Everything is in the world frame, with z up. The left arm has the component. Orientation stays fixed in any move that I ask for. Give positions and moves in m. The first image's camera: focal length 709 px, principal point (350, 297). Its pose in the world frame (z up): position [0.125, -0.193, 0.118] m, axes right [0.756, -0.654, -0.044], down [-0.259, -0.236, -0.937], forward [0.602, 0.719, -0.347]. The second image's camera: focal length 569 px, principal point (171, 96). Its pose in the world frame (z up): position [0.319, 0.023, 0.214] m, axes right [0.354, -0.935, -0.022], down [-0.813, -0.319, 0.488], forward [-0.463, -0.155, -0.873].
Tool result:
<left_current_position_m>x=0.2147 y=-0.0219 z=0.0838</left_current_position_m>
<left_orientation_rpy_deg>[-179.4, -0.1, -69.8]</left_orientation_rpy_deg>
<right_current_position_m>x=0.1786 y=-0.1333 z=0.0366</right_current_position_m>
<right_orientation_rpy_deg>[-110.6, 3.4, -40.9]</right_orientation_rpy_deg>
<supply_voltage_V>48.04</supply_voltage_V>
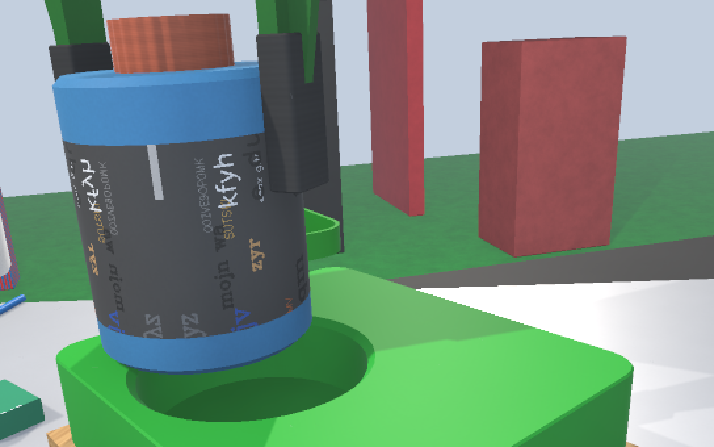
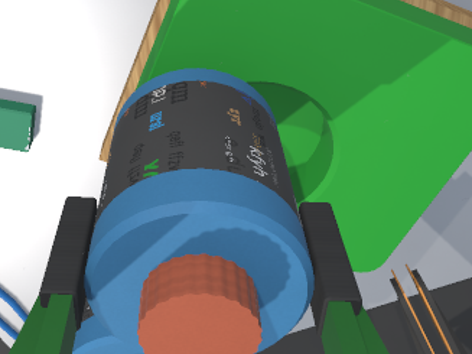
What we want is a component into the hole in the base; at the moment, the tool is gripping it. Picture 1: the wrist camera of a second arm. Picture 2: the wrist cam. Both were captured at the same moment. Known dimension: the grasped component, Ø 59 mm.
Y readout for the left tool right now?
-0.0219
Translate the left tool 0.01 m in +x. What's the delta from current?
x=0.0100 y=0.0000 z=0.0000
